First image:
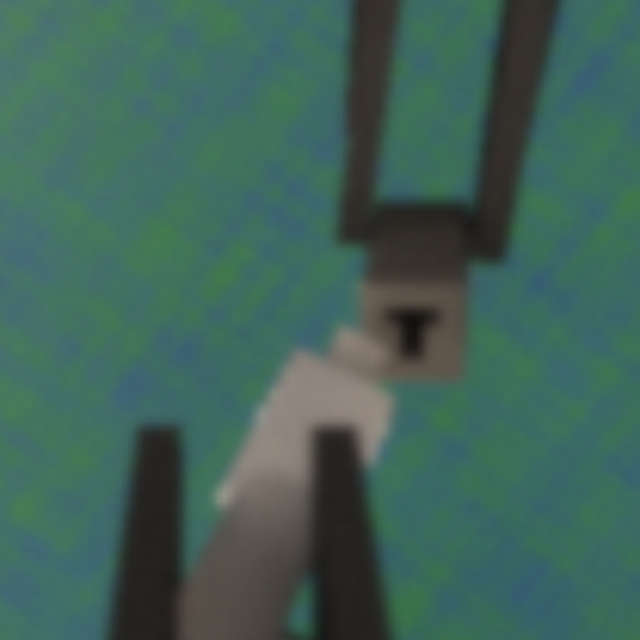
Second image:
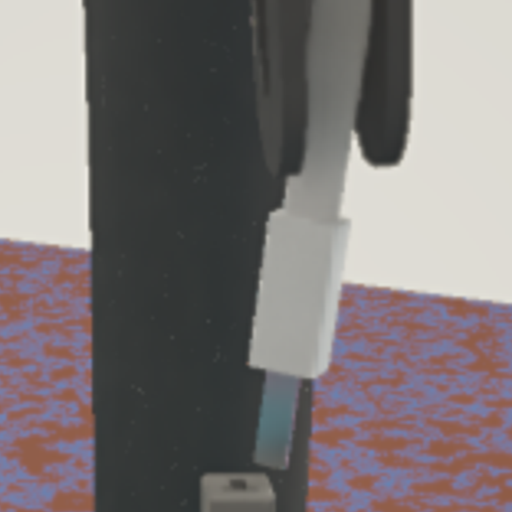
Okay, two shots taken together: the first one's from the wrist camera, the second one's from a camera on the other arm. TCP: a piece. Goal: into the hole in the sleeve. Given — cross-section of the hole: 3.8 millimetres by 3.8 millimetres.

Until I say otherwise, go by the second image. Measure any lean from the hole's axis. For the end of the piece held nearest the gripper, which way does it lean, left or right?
right
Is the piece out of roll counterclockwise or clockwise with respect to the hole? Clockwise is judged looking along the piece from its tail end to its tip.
Clockwise
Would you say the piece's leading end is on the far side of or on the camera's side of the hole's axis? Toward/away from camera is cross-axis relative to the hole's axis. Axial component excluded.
Far side
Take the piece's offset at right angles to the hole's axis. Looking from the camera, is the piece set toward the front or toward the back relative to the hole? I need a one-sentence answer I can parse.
It is set toward the back.
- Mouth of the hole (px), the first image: [412, 333]
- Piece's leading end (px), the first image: [353, 358]
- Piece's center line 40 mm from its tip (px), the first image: [252, 568]
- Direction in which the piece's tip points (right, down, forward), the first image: [0.27, -0.29, 0.92]
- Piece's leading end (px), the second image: [273, 462]
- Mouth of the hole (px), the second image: [238, 484]
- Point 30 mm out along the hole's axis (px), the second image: [249, 214]
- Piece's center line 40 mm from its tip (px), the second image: [329, 93]
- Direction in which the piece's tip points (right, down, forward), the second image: [-0.09, 0.92, 0.38]
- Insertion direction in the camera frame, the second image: [0.00, 0.92, 0.38]
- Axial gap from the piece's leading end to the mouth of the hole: 2.1 mm
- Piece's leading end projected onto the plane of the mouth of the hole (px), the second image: [272, 480]
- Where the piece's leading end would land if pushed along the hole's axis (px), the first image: [355, 349]
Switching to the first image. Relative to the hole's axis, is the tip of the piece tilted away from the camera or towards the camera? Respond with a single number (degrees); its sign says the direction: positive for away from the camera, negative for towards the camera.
0
